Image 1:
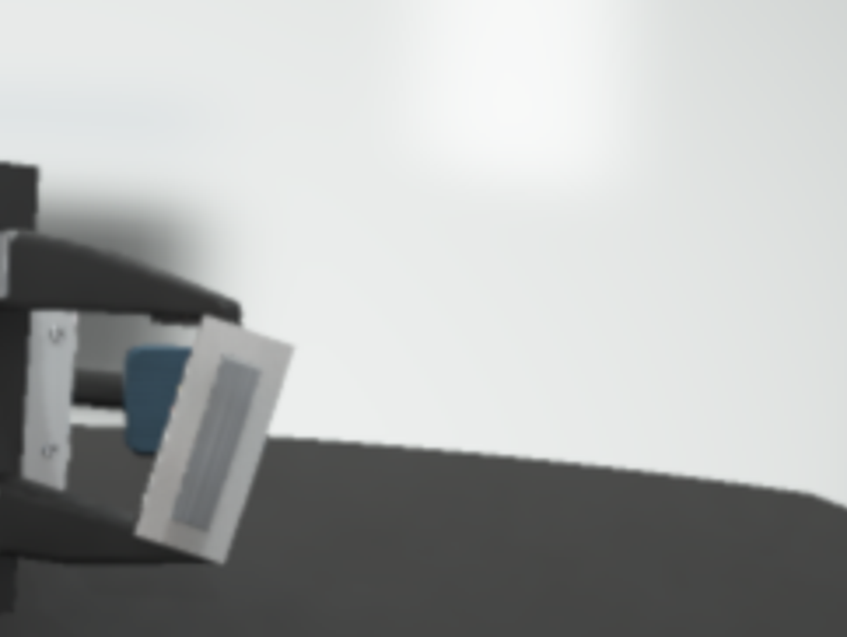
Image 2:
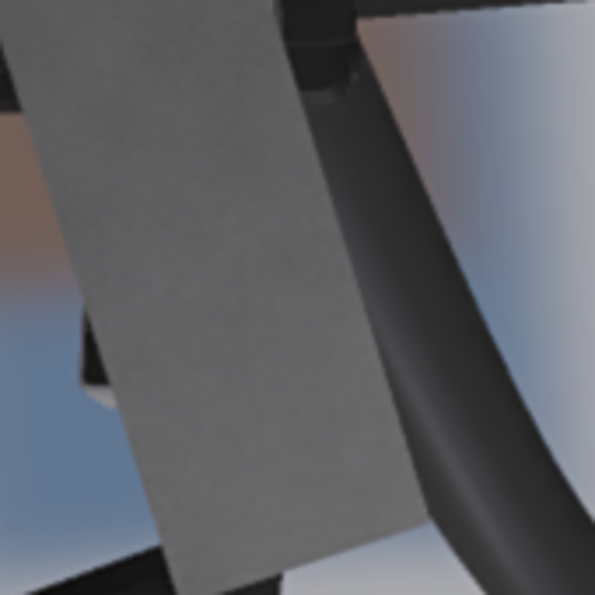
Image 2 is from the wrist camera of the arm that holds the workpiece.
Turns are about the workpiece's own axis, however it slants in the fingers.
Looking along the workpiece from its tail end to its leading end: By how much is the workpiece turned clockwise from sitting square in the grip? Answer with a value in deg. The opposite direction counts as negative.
-13
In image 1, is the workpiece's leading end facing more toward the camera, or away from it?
toward
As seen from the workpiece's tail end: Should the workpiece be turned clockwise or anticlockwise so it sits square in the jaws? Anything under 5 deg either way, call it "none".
clockwise
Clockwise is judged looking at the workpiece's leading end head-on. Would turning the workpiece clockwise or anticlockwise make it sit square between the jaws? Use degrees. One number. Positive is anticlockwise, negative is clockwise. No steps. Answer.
13
